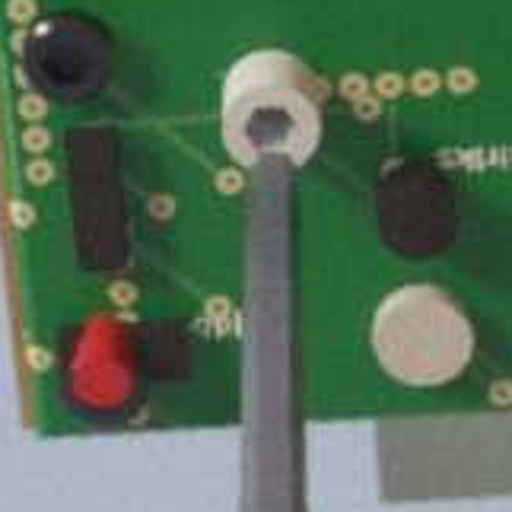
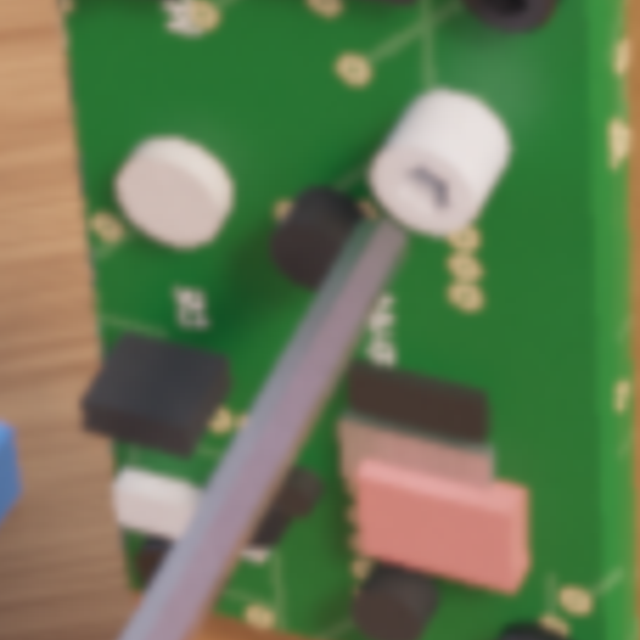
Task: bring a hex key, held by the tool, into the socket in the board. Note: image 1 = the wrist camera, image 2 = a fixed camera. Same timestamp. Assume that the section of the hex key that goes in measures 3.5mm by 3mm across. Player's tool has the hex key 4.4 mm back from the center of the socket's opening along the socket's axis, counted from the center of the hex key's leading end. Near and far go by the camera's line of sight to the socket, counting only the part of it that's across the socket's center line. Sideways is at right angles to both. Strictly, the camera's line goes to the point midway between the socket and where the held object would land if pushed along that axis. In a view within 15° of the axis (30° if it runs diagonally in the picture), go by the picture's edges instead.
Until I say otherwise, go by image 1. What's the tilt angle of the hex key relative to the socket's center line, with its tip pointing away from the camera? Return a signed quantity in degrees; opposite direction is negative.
1
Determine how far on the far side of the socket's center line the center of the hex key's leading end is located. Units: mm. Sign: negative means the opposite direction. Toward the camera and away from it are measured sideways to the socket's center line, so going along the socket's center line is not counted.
0.7
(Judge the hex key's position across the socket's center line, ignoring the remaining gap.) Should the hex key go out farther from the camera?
No
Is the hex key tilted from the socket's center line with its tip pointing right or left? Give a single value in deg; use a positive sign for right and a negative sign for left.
-1
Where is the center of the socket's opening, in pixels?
[270, 129]
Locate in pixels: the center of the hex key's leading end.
[274, 171]
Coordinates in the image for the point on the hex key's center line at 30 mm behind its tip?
[273, 445]
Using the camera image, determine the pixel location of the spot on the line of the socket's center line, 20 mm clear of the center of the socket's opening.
[266, 292]
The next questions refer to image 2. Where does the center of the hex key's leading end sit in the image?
[385, 236]
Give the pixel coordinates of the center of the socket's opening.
[424, 189]
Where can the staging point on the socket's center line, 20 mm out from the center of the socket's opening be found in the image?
[291, 411]
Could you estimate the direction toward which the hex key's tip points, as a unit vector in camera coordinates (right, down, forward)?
[0.36, -0.60, 0.71]
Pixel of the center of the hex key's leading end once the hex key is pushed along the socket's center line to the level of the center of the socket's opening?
[413, 189]
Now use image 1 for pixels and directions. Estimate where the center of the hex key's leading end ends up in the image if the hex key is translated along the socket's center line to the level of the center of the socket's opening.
[274, 139]
